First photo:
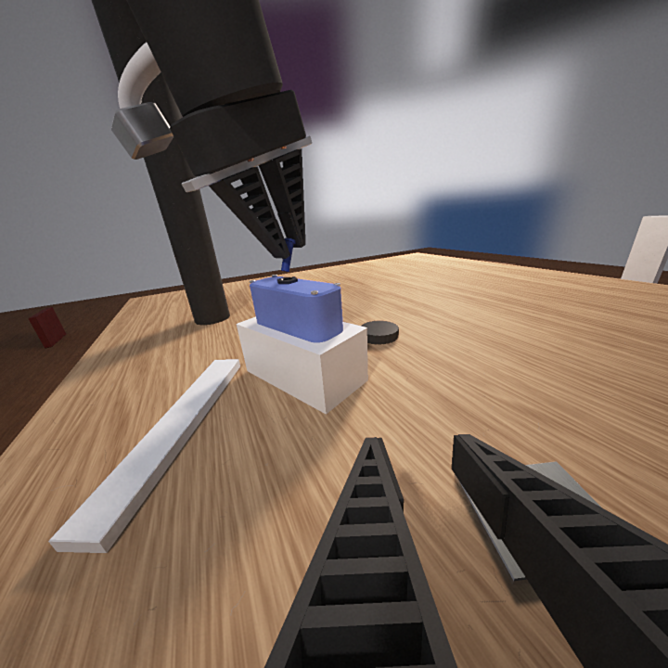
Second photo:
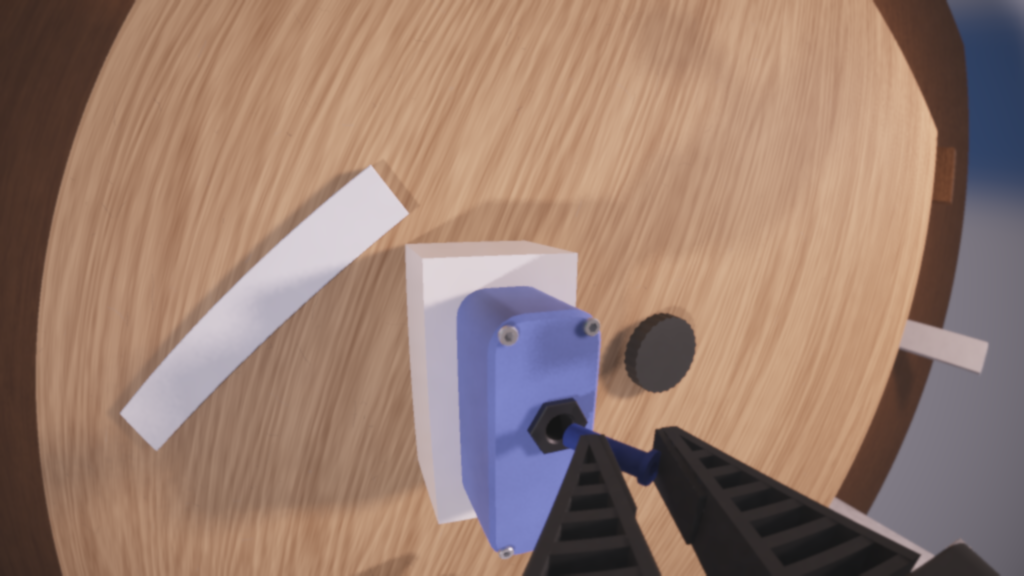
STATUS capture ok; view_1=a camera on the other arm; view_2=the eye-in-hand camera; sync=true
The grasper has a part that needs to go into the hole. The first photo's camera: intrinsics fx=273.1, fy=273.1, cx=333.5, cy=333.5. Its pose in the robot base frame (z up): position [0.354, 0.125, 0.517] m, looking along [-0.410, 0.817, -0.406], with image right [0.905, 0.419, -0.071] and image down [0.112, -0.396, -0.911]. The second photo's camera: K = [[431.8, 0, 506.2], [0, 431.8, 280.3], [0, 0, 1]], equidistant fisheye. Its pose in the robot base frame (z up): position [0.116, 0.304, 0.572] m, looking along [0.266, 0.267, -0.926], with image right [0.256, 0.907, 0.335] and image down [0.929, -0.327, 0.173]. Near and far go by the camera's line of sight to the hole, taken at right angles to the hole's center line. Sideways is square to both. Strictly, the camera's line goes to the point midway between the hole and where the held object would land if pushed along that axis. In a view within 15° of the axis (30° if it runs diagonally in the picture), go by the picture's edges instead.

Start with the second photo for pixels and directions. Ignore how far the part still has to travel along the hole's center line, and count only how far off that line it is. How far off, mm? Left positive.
-0.9 mm
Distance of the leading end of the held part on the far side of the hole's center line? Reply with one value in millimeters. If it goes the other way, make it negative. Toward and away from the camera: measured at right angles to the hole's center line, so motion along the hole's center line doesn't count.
-1.2
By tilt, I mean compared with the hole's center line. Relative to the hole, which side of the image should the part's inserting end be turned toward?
Right
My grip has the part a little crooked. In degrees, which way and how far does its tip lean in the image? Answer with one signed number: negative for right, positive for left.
18°
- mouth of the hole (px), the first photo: (287, 278)
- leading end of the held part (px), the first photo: (285, 271)
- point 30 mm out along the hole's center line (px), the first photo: (282, 246)
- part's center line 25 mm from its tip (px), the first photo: (289, 244)
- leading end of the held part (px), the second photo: (570, 435)
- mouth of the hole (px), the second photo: (560, 428)
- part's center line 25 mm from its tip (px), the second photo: (639, 463)
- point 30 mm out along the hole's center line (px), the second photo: (608, 478)
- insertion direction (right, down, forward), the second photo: [-0.34, -0.17, 0.93]
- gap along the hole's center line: 7.2 mm
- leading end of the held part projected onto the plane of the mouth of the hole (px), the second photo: (560, 424)
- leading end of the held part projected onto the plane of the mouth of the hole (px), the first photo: (286, 278)
